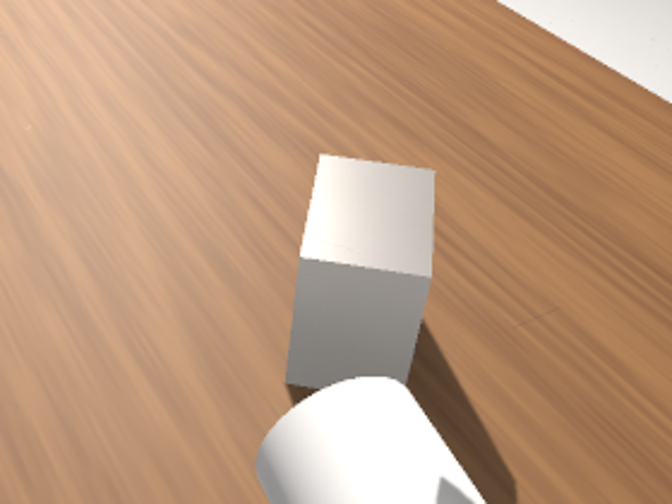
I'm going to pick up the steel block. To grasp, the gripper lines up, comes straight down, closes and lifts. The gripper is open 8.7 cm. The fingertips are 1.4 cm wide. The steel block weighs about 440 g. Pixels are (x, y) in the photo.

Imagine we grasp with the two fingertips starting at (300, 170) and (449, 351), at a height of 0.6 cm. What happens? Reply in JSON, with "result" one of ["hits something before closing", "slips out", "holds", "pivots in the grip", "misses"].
{"result": "slips out"}
